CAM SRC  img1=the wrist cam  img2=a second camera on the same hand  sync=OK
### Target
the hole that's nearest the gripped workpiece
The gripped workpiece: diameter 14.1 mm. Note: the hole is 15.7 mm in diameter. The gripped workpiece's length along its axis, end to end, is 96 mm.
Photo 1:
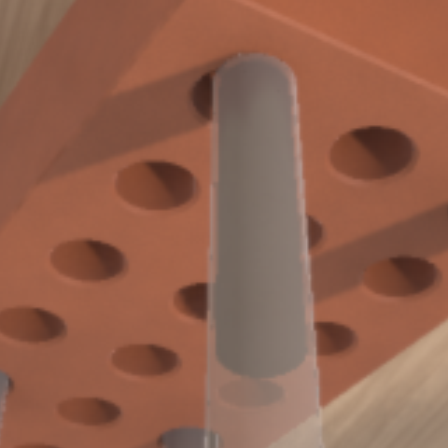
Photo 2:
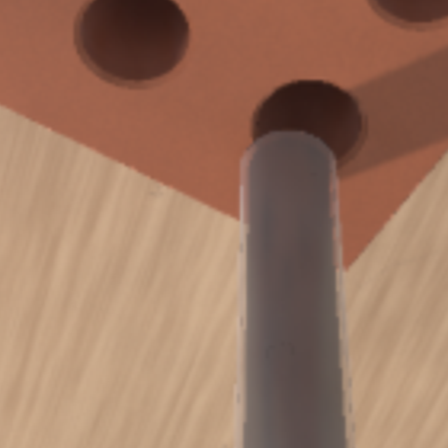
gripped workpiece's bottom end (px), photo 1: (254, 81)
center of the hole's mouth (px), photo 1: (236, 101)
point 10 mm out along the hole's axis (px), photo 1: (236, 145)
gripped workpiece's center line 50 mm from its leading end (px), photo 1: (260, 329)
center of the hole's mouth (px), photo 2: (309, 127)
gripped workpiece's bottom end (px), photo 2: (288, 162)
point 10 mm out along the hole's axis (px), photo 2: (311, 167)
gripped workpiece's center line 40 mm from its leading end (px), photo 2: (293, 376)
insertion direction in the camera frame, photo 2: [0.01, -0.51, 0.86]
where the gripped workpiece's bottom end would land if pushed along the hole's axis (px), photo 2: (288, 159)
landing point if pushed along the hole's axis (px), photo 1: (254, 78)

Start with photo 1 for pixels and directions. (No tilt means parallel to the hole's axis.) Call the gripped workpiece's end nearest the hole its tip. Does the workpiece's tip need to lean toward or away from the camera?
It needs to lean toward the camera.

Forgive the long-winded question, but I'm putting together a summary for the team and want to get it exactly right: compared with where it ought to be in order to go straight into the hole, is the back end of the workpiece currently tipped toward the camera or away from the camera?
Toward

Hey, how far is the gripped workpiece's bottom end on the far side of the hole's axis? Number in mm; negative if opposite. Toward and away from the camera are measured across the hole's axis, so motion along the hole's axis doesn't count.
-5.7

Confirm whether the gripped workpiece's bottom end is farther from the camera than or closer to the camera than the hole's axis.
closer

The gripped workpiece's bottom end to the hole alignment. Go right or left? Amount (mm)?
left, 3.2 mm

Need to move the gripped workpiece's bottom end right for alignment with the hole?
no
